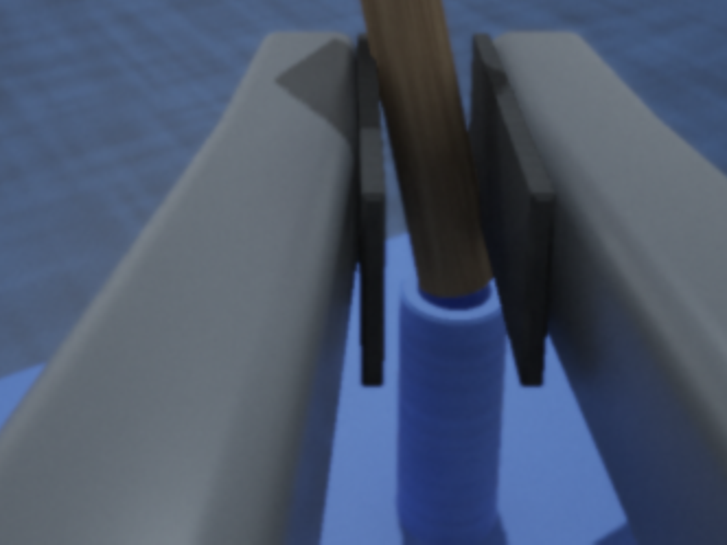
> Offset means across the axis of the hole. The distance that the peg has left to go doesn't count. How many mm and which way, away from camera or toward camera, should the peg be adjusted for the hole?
13 mm away from the camera.
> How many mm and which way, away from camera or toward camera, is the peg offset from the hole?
13 mm toward the camera.
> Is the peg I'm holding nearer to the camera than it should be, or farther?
It's nearer than it should be.
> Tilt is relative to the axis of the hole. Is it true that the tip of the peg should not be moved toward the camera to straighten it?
Yes
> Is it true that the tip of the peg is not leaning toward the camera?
No
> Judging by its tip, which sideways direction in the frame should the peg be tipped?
Left
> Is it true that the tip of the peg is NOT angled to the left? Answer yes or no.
yes
